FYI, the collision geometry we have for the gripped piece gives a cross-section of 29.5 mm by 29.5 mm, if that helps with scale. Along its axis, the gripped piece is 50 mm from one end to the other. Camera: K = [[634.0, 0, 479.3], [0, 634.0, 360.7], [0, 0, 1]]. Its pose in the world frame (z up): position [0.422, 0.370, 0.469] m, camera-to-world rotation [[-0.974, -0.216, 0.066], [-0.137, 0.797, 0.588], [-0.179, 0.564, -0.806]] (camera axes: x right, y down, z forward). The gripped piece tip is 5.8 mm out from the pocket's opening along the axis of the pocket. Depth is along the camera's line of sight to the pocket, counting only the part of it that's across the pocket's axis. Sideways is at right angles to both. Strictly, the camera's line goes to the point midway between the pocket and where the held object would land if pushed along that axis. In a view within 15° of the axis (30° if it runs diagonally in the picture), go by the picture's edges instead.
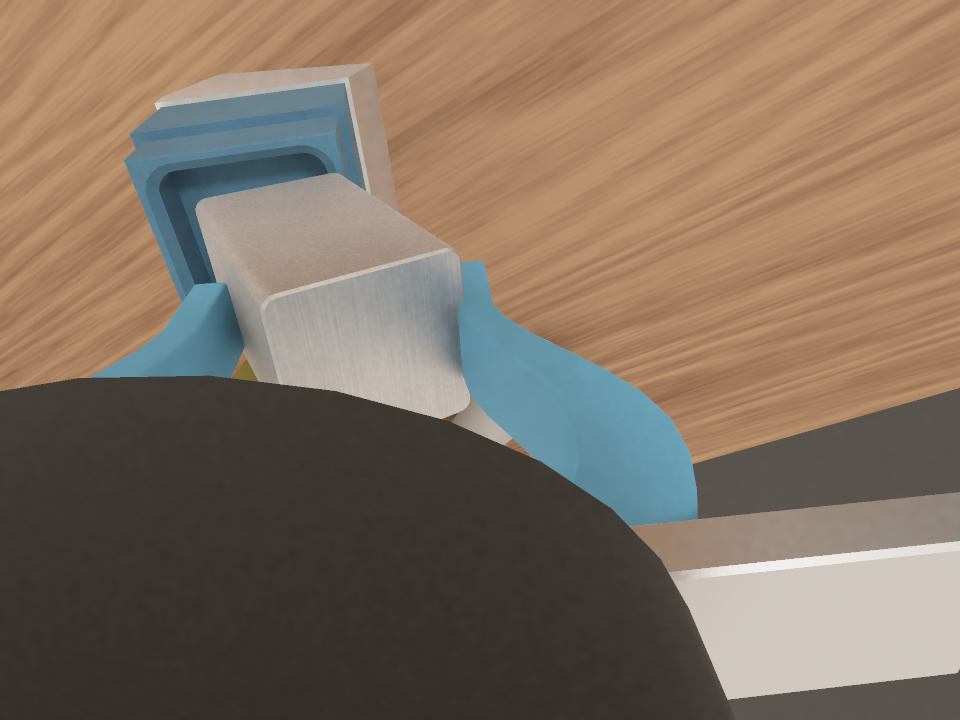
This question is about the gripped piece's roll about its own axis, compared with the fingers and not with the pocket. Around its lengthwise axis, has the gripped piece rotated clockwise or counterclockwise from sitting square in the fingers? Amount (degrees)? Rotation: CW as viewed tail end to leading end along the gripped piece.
0.0°
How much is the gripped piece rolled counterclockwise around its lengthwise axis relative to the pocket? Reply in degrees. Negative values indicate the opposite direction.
-2.8
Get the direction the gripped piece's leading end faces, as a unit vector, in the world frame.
[0.63, 0.15, -0.76]
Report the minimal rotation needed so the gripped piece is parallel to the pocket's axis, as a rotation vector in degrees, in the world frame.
[-5, 20, 0]
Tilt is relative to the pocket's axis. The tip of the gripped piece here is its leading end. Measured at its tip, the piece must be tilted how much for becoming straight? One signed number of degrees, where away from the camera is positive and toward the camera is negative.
-9.8°
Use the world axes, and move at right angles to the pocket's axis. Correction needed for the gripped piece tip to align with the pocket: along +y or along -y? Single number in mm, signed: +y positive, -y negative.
0.1
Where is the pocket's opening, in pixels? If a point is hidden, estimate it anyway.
(261, 243)
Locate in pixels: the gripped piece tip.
(287, 255)
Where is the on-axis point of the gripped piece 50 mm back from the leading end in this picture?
(380, 361)
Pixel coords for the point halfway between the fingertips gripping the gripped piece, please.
(347, 302)
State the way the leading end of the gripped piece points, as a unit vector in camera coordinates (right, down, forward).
[-0.50, -0.44, 0.74]
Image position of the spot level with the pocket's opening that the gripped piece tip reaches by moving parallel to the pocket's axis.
(289, 244)
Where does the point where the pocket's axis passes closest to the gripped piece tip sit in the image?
(258, 254)
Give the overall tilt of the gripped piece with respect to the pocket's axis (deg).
20.4°
